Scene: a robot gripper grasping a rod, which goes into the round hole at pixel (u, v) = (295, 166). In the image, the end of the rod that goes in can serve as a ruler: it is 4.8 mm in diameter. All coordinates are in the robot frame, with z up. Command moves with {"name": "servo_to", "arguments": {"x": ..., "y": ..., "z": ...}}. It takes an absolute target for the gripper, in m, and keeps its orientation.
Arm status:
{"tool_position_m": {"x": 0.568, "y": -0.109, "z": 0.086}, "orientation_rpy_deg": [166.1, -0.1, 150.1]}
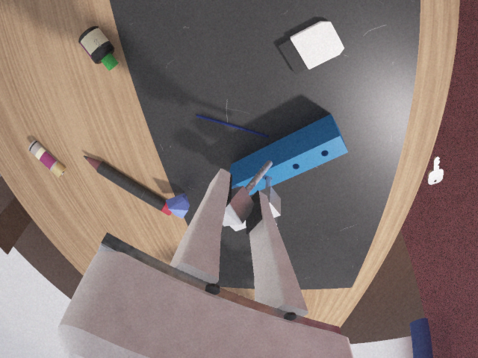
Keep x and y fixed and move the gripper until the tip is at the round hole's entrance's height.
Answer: {"name": "servo_to", "arguments": {"x": 0.568, "y": -0.109, "z": 0.078}}
